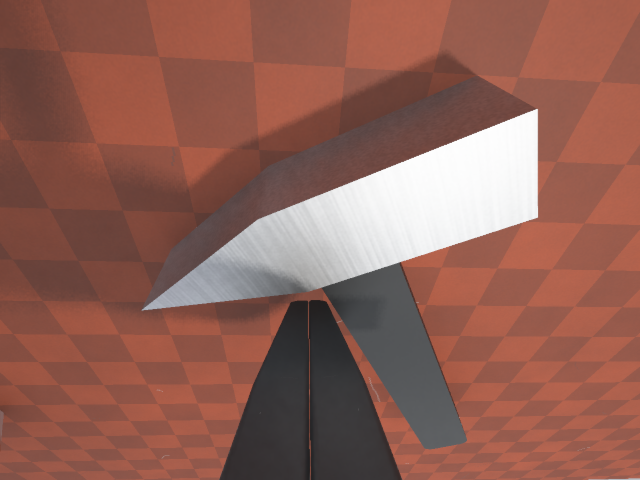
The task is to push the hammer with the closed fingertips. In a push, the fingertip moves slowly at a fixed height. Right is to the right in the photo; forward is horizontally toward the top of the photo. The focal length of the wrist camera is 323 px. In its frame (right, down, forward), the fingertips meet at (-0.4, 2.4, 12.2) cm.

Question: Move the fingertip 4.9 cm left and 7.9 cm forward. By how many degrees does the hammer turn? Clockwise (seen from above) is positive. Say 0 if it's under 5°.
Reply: 45

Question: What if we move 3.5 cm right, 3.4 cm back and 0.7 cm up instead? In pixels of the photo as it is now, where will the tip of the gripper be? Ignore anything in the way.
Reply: (390, 365)

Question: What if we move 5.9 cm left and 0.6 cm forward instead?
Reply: (145, 298)
